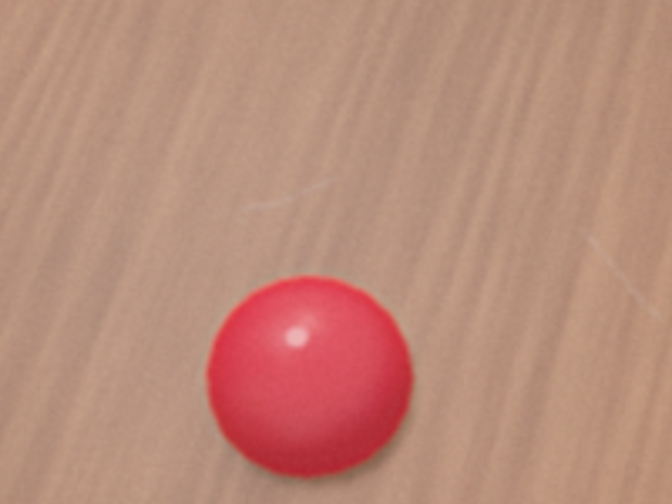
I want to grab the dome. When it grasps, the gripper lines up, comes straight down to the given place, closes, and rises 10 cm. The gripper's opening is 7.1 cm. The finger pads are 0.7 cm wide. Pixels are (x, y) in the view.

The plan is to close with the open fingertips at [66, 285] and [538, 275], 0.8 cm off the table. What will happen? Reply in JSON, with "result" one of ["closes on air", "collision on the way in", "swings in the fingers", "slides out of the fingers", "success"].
{"result": "slides out of the fingers"}
